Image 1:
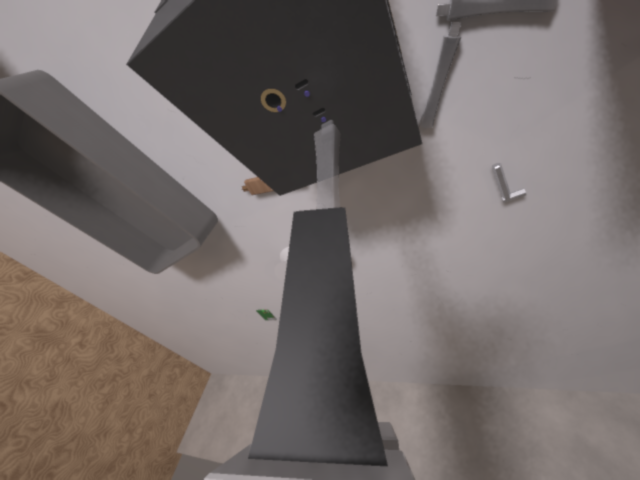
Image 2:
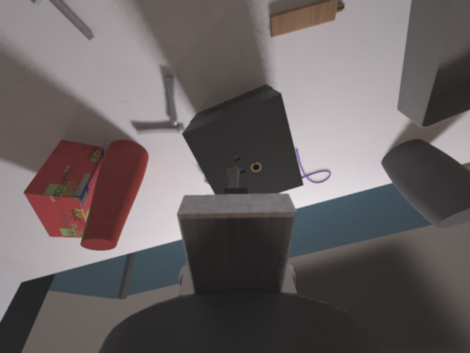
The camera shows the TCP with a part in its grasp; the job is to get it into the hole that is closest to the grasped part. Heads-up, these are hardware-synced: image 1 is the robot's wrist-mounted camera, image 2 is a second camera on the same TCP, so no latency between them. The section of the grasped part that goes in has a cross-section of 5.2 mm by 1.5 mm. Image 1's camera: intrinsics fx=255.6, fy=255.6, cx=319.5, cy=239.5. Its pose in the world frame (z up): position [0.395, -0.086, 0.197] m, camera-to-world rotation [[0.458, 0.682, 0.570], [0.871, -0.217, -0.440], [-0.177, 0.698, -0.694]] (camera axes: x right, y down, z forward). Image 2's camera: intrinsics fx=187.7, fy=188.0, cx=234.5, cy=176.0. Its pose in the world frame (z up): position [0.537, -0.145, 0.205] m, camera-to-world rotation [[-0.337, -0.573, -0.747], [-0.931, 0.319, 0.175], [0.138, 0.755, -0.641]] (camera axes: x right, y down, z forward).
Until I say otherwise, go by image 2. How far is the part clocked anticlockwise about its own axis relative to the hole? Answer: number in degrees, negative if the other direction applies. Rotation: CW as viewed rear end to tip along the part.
3

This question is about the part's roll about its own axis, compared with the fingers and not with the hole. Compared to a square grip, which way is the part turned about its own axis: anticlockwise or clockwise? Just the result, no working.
anticlockwise

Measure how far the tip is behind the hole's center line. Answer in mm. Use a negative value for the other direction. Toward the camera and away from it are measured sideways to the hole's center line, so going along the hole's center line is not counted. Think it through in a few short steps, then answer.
Image 2: tip at (233, 166), hole at (237, 159)
Image 1: tip at (327, 123), hole at (319, 112)
Let g be the gap along the axis, d the offset away from image 2's camera, and s the offset to the right in image 2
s ≈ -3.6 mm
In image 2 it looks 5.3 mm out along the axis: 0.43 g + 0.9 d + 0.02 s = 5.3
In image 1 it looks 3.9 mm out along the axis: 0.6 g - 0.79 d + 0.14 s = 3.9
Solving: g = 9.3 mm, d = 1.5 mm
Answer: 1.5
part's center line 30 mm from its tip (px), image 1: (327, 183)
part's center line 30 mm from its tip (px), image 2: (233, 186)
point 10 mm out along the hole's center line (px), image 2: (237, 164)
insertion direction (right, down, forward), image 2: [-0.01, -0.50, 0.86]
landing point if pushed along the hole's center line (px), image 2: (233, 161)
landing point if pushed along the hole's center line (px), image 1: (327, 107)
